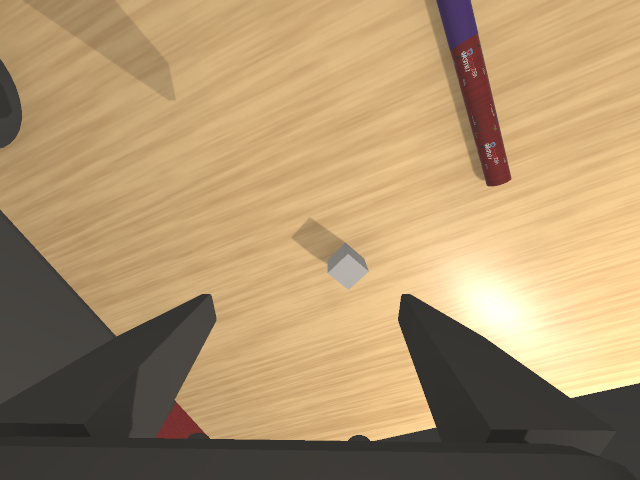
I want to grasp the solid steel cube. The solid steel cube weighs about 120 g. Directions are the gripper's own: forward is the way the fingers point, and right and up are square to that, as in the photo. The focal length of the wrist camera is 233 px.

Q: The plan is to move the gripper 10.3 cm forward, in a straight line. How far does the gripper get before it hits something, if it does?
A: About 9.9 cm

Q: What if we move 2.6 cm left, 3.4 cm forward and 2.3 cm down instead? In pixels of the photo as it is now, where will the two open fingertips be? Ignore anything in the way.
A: (205, 303) and (343, 303)

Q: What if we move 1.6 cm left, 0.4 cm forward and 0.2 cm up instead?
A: (187, 298) and (367, 299)

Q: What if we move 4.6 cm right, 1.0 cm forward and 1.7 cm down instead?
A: (304, 319) and (471, 319)

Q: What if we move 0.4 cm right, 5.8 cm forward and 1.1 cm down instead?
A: (255, 270) and (380, 270)
